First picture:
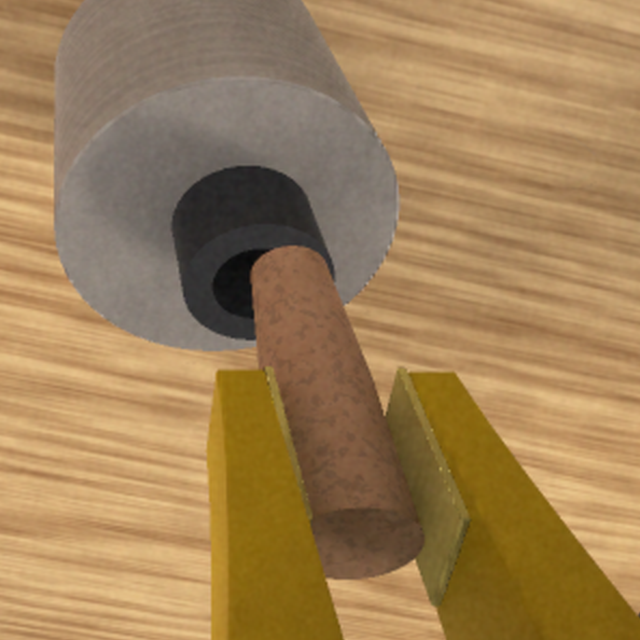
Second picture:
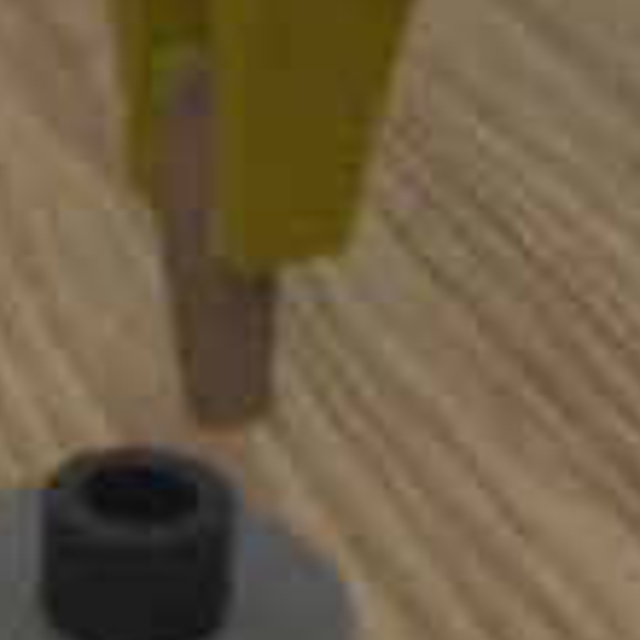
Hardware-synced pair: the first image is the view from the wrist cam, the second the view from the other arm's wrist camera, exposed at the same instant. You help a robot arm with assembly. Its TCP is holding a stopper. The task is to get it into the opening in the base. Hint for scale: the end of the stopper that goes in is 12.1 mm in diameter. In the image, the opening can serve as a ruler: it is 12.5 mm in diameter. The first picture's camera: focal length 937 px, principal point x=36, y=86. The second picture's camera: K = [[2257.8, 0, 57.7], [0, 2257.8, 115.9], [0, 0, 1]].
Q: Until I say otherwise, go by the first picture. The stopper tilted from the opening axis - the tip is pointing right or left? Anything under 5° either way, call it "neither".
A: neither
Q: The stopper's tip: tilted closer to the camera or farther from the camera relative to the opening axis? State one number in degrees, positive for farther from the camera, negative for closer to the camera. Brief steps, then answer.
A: If it were straight, the stopper would be seen about 42° from end-on
It's seen about 48° from end-on
Its rear end leans 48 - 42 = 6° farther from the camera, so its tip points closer to the camera
=> -6
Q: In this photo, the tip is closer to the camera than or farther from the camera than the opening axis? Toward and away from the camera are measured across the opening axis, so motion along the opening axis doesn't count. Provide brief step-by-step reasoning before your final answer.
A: The first picture: tip at x=288, y=272, opening at x=258, y=284
The second picture: tip at x=228, y=407, opening at x=139, y=494
Let g be the gap along the axis, d the offset away from the first picture's camera, and s the offset to the right in the first picture
s ≈ 4.2 mm
In the first picture it looks -0.5 mm out along the axis: 0.68 g + 0.74 d - 0.02 s = -0.5
In the second picture it looks 9.6 mm out along the axis: 0.86 g - 0.38 d - 0.33 s = 9.6
Solving: g = 8.9 mm, d = -8.7 mm
=> closer
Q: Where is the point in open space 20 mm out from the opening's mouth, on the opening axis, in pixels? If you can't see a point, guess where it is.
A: x=289, y=397
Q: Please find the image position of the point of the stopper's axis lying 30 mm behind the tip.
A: x=343, y=499
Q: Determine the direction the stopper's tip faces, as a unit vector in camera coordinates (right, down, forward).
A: [0.04, -0.58, 0.81]
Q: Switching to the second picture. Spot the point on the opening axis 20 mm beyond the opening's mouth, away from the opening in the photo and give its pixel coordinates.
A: x=148, y=324
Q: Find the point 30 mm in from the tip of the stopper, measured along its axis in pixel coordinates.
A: x=214, y=149
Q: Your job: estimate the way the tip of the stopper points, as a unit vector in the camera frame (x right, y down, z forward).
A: [0.08, 0.92, 0.38]
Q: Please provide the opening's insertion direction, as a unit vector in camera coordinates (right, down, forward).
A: [-0.03, 0.93, 0.36]
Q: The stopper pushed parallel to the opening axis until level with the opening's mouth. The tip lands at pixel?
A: x=223, y=480
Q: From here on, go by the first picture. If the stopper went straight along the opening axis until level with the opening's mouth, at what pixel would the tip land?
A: x=274, y=228
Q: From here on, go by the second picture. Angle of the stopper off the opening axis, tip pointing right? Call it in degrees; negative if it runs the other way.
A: 6
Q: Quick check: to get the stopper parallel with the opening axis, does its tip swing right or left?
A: left
